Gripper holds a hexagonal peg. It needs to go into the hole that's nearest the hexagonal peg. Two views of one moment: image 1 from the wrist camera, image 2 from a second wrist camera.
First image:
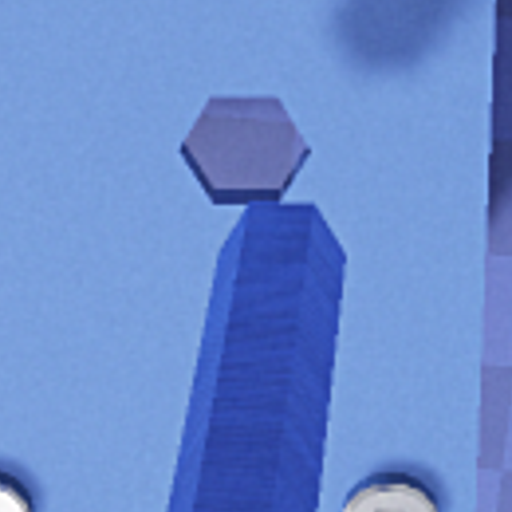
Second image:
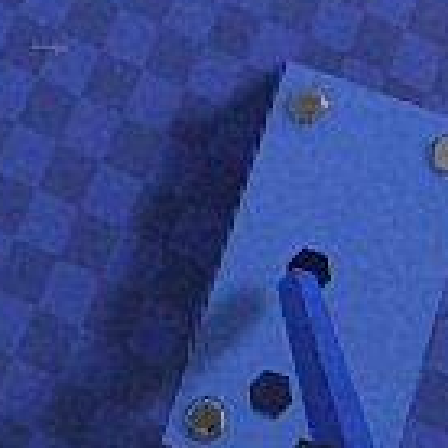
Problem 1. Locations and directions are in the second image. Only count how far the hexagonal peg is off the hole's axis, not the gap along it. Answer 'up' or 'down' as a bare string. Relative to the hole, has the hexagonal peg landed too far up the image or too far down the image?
up
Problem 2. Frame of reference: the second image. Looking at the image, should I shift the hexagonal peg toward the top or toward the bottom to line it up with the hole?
Shift it toward the bottom of the image.
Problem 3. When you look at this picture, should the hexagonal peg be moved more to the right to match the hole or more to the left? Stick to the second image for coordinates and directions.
right
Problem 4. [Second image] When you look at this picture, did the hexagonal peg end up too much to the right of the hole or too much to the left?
left
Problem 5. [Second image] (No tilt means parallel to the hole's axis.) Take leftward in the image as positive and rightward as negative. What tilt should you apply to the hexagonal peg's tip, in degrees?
-2°
